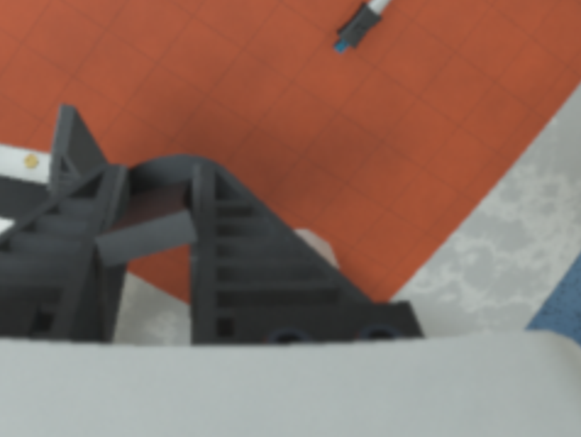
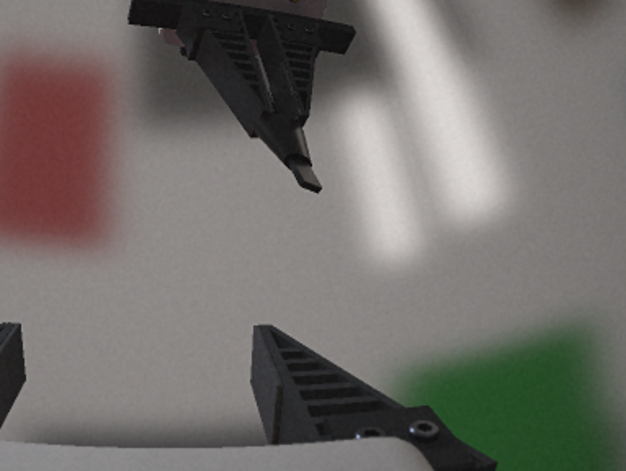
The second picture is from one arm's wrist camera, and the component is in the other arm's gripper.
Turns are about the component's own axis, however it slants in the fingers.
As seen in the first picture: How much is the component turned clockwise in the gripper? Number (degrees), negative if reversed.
-18
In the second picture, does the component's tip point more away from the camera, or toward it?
Toward
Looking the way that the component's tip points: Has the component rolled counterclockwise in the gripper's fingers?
Yes
